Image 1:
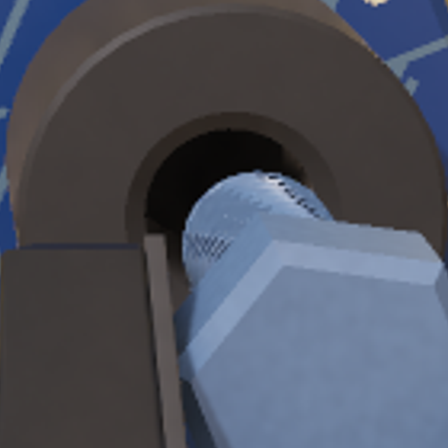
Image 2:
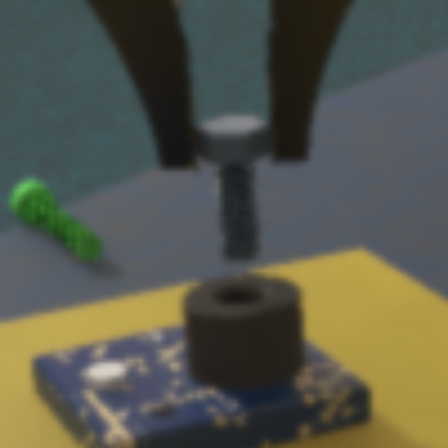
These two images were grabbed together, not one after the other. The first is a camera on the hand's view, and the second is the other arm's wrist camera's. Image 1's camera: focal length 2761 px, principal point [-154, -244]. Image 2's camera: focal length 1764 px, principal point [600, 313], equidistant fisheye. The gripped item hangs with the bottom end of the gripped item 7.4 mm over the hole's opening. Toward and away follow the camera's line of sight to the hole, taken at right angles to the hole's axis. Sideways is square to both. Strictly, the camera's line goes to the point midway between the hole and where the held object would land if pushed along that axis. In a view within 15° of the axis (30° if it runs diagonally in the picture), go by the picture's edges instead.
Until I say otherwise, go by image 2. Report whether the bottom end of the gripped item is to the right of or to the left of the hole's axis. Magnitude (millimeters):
0 mm

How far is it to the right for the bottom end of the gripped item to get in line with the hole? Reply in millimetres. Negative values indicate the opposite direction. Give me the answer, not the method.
0

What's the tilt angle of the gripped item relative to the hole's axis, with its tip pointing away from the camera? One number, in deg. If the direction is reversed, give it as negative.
0
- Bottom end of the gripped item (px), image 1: [257, 244]
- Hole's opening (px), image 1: [233, 218]
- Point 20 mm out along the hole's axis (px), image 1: [286, 324]
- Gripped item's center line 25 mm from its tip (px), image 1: [336, 397]
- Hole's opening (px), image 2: [241, 293]
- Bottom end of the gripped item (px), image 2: [240, 256]
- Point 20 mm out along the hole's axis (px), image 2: [234, 193]
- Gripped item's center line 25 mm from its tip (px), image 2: [232, 128]
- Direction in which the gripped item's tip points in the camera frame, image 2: [0.00, 0.93, 0.36]
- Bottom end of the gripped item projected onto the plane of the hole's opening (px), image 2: [243, 292]
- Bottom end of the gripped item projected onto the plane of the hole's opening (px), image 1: [239, 209]
